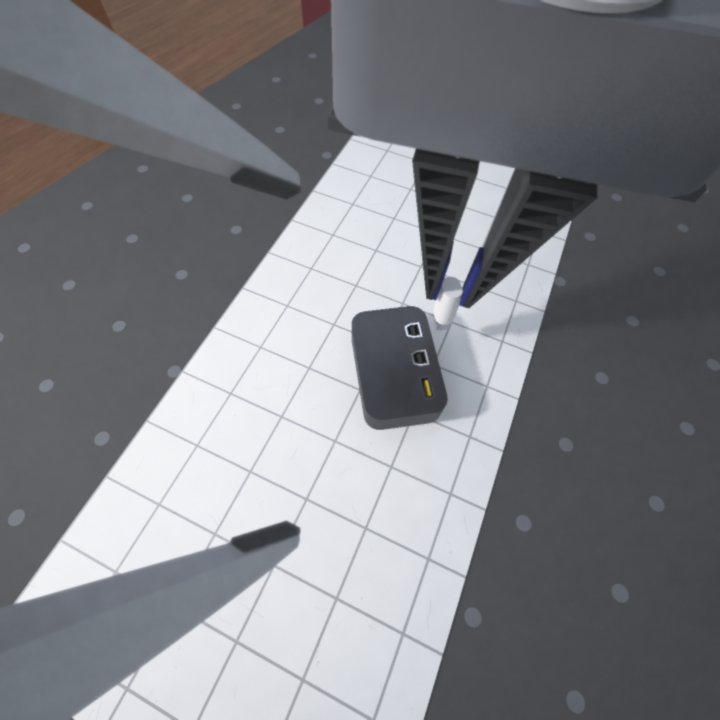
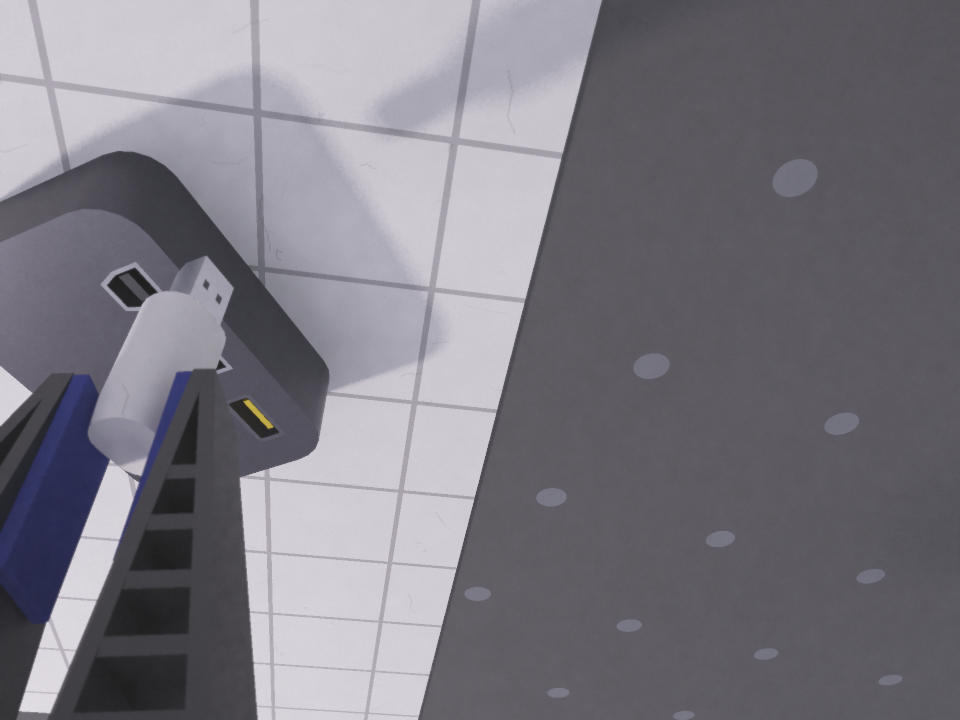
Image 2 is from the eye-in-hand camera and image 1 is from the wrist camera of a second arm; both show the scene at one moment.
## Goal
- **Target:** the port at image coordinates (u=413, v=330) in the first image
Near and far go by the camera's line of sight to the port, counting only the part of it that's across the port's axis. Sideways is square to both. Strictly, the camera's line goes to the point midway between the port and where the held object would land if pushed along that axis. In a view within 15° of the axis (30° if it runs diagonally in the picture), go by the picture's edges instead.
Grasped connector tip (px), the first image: [440, 325]
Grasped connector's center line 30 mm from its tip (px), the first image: [448, 296]
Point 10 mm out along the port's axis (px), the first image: [415, 321]
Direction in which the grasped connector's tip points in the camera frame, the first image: [0.02, 0.44, 0.90]
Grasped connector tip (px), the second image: [203, 277]
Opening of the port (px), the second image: [133, 289]
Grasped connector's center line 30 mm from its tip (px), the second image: [153, 401]
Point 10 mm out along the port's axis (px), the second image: [117, 325]
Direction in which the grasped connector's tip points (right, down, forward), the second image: [0.03, -0.71, 0.71]
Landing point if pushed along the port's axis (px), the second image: [208, 264]
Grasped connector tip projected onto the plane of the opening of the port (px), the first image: [439, 328]

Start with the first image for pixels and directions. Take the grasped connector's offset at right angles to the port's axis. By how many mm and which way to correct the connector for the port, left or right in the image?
15.0 mm left

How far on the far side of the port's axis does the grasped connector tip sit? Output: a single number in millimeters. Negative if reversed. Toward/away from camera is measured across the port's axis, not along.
+7.0

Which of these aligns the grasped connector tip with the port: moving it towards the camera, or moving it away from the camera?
Towards

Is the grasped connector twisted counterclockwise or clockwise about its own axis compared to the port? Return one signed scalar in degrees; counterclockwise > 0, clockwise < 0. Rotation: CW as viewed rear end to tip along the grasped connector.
0

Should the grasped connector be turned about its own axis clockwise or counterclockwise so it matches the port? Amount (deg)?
0°

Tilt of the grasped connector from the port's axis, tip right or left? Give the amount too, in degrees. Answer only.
Right, 2°

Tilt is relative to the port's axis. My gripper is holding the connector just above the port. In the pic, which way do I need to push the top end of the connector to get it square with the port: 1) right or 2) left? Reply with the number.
1

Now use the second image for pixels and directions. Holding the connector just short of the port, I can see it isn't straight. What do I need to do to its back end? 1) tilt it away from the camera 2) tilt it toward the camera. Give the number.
2

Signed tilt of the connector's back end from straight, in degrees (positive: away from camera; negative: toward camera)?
+2°
